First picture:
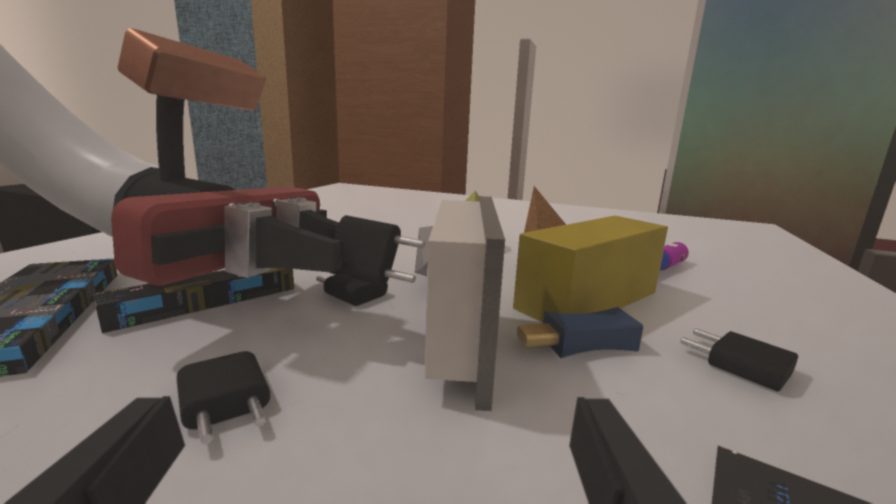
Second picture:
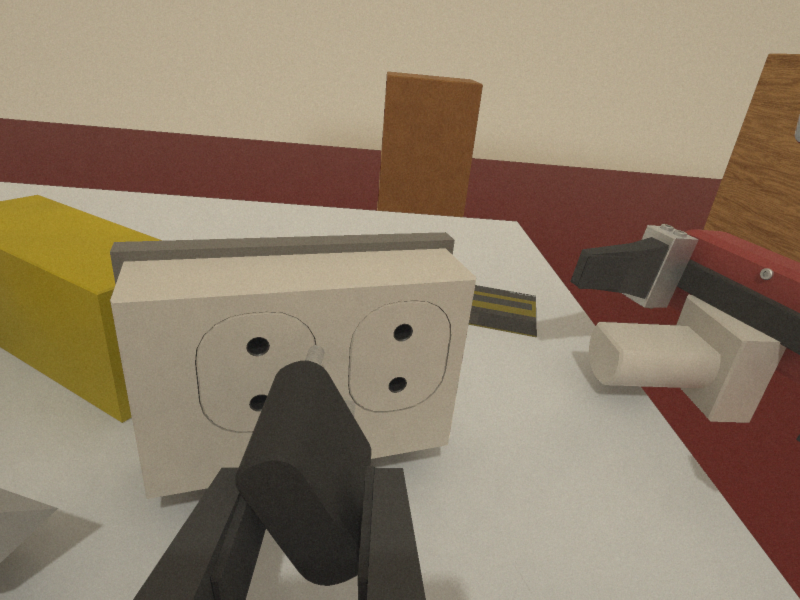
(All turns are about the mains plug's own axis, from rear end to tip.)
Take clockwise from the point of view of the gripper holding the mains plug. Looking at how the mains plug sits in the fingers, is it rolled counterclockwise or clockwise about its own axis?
Counterclockwise
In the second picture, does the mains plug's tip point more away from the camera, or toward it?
Away
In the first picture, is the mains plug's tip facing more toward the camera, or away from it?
Toward
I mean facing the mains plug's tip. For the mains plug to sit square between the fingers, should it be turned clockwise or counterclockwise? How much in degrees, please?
24.7 degrees counterclockwise
